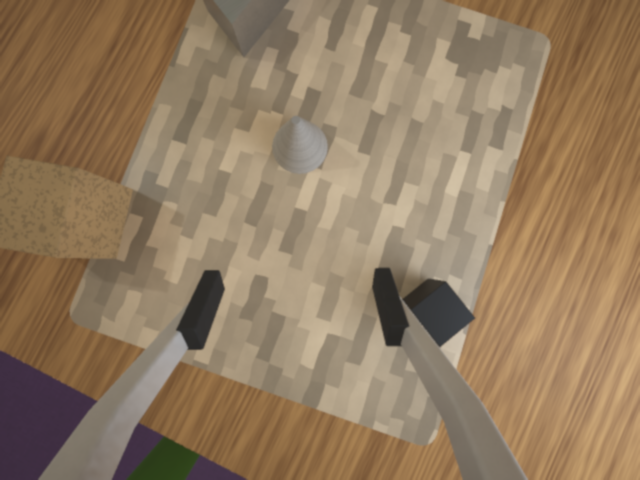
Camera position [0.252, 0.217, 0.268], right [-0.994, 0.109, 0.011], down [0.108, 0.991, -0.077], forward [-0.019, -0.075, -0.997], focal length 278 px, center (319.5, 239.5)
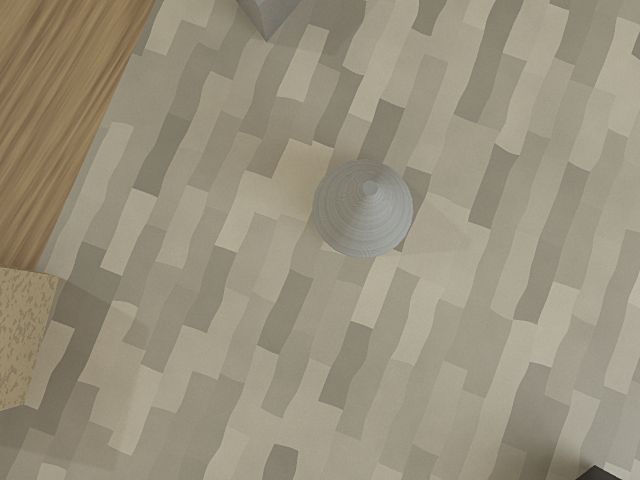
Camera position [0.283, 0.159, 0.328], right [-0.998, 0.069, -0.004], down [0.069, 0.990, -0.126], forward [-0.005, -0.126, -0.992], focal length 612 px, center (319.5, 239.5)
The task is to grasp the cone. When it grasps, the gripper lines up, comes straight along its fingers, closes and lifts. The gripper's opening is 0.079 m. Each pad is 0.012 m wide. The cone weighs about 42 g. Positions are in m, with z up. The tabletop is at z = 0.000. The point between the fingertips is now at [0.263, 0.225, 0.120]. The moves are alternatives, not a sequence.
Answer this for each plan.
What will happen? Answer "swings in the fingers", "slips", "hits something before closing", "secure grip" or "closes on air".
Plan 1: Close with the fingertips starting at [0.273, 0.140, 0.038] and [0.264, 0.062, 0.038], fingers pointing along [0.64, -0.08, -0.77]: slips
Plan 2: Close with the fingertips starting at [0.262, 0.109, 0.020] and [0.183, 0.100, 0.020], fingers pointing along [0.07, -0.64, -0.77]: hits something before closing
